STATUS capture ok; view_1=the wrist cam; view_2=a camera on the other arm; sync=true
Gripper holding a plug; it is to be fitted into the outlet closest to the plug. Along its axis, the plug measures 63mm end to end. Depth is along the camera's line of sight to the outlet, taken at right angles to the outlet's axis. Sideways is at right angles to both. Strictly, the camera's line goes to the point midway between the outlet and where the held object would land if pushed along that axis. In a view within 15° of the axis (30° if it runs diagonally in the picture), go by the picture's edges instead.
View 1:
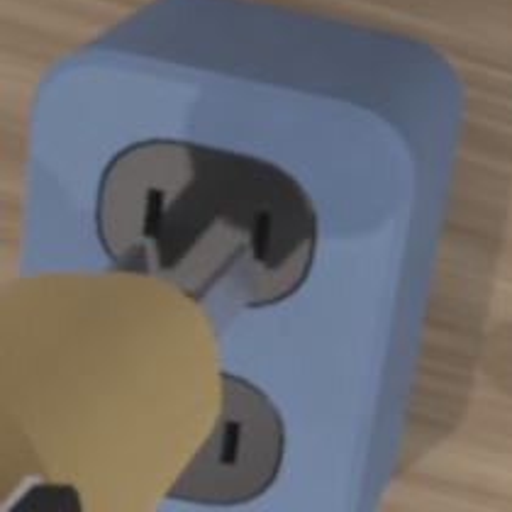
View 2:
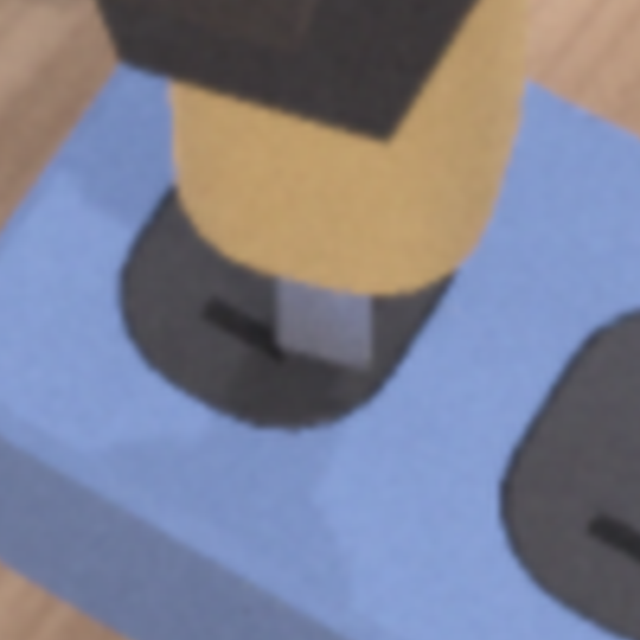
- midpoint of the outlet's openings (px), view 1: x=206, y=225
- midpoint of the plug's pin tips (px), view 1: x=197, y=266
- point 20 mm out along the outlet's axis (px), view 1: x=112, y=327
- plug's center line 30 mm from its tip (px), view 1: x=37, y=431
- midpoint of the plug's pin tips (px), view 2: x=349, y=275
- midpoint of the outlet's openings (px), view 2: x=291, y=262
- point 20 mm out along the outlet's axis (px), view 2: x=304, y=123
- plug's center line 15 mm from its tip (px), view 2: x=349, y=168
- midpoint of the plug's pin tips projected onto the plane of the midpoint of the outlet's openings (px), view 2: x=347, y=288
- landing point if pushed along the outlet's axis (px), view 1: x=205, y=257

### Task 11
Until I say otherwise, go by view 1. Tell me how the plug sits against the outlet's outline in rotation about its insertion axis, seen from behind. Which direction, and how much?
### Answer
Counterclockwise, 14 degrees

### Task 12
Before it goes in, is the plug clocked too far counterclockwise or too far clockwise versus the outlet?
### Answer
counterclockwise

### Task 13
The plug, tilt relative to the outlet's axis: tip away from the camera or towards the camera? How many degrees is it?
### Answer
away, 3 degrees

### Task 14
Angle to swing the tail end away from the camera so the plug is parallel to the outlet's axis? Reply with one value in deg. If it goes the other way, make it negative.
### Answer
3

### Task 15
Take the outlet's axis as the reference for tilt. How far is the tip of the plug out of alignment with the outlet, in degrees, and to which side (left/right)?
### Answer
2 degrees, right

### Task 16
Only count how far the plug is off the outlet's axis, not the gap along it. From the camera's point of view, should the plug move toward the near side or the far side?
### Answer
Toward the near side.

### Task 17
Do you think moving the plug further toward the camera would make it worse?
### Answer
No
